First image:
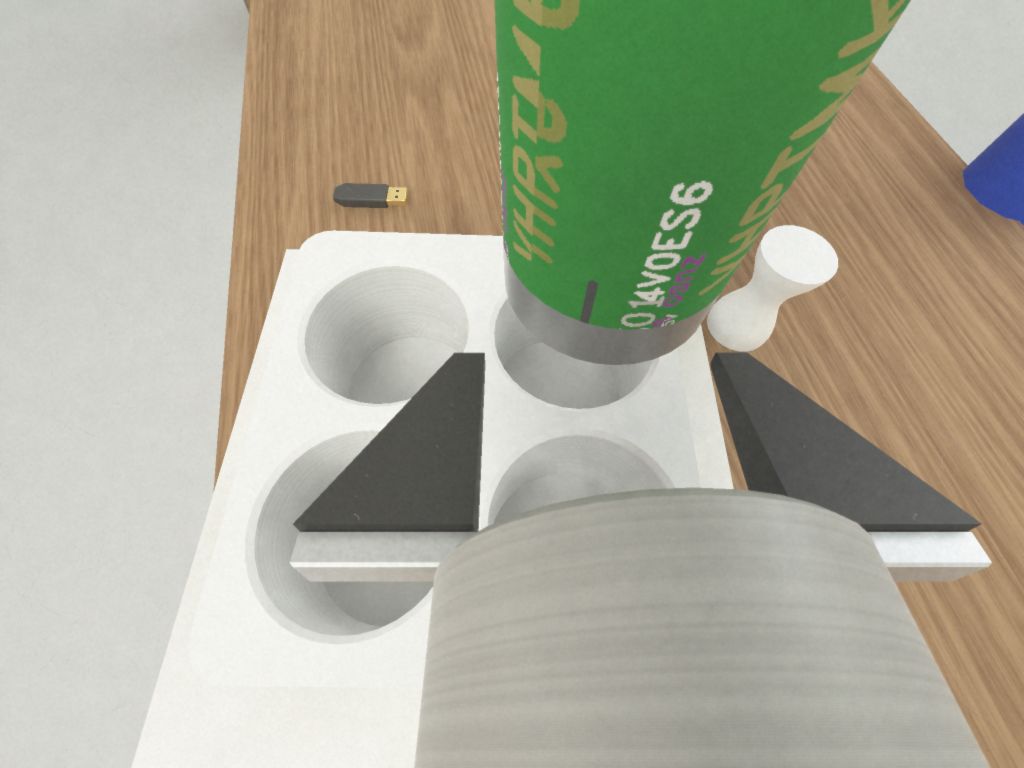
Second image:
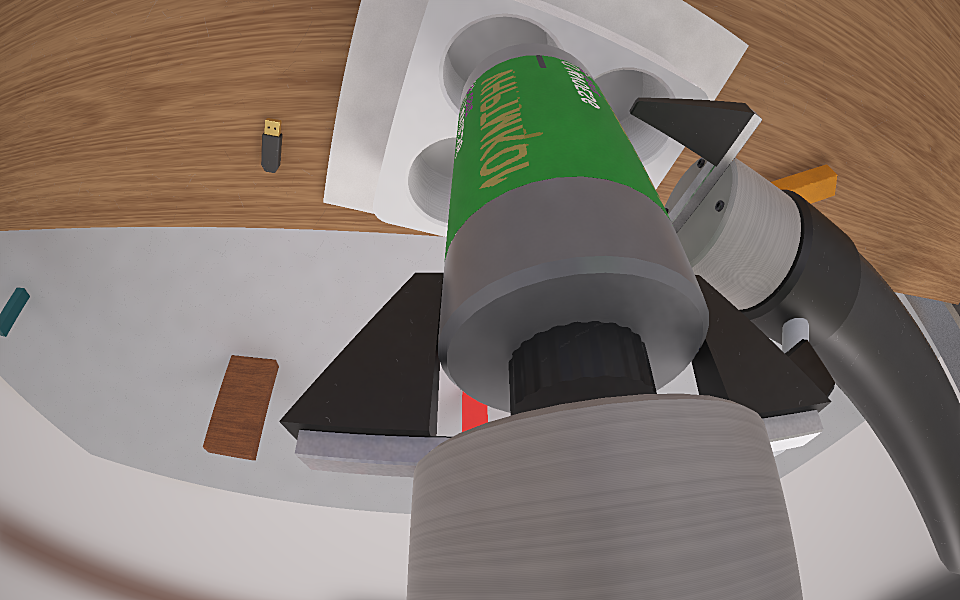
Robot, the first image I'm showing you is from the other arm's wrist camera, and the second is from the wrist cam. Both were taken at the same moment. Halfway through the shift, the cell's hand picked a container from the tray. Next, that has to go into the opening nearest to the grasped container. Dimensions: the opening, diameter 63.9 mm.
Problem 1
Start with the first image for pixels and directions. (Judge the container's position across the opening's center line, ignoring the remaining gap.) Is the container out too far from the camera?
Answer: No
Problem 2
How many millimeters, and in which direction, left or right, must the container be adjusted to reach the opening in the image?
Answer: 4.5 mm, left
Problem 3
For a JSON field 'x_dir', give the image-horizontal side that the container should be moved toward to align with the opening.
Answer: left
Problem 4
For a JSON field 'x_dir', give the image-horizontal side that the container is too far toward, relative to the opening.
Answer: right
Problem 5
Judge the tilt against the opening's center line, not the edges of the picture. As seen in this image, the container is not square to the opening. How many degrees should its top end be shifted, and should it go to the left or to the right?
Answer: 2.3 degrees, to the right
